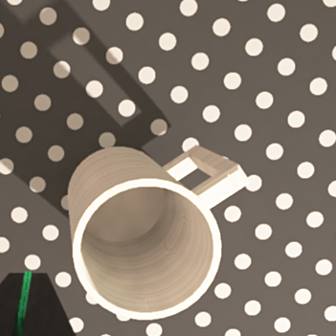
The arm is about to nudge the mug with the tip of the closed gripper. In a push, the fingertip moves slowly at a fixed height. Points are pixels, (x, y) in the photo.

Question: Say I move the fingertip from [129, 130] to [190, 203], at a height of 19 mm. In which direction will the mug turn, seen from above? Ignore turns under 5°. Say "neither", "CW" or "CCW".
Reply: CW
